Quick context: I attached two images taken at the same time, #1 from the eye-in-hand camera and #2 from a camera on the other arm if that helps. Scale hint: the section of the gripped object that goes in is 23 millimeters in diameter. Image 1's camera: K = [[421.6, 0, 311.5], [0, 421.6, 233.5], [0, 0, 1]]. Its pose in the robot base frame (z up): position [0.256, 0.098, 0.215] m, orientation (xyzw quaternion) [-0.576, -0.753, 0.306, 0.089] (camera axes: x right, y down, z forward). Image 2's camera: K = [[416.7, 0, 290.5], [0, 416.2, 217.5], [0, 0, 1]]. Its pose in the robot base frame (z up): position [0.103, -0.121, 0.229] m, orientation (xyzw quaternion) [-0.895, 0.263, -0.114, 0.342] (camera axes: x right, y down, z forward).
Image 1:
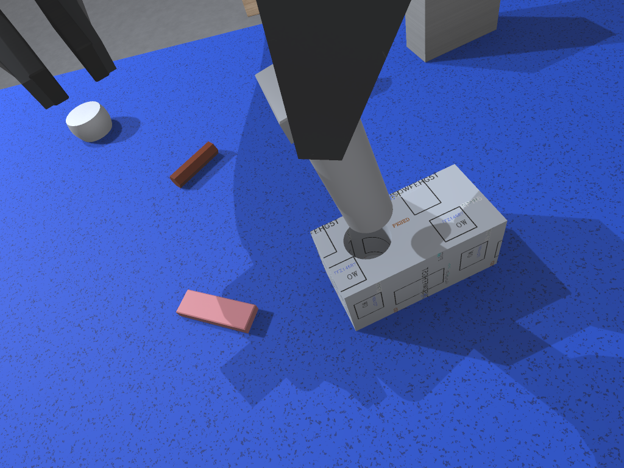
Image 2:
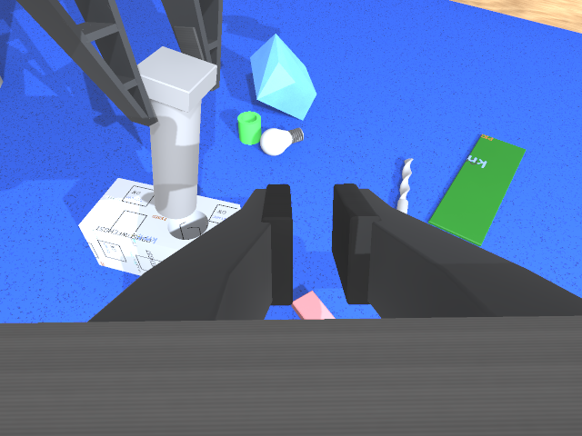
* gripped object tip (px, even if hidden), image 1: (369, 213)
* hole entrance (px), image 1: (367, 238)
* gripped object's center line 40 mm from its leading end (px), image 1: (345, 163)
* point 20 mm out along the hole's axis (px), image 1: (362, 214)
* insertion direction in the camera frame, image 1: [0.22, 0.56, 0.80]
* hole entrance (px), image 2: (188, 224)
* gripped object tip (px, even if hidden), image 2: (175, 206)
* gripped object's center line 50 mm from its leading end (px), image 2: (175, 135)
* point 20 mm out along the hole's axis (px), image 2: (182, 200)
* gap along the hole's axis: 16.1 mm
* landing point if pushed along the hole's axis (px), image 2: (180, 224)
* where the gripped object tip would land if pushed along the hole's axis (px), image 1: (372, 232)
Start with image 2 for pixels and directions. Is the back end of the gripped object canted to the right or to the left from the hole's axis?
right
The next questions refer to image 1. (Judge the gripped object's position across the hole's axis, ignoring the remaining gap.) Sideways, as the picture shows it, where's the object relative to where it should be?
Too far right
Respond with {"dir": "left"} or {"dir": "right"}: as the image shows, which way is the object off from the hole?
{"dir": "right"}
